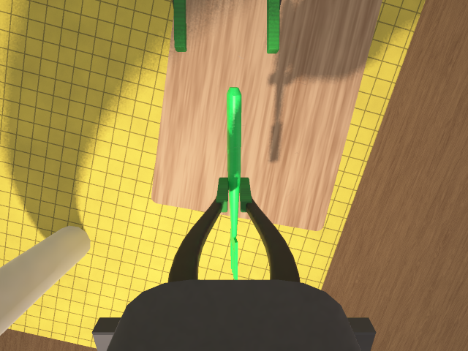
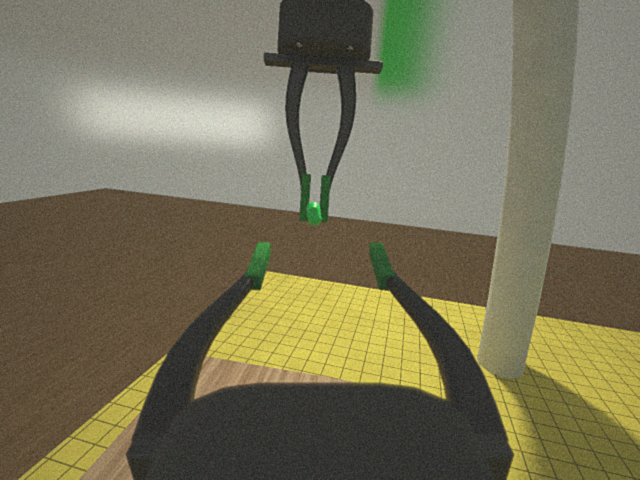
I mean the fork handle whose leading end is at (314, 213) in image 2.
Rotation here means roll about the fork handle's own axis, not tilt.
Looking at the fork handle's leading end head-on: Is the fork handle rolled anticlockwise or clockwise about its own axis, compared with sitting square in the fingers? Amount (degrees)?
11.5 degrees anticlockwise
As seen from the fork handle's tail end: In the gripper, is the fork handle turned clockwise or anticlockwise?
Clockwise
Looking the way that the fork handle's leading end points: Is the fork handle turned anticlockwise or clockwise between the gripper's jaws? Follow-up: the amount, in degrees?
11.5 degrees clockwise
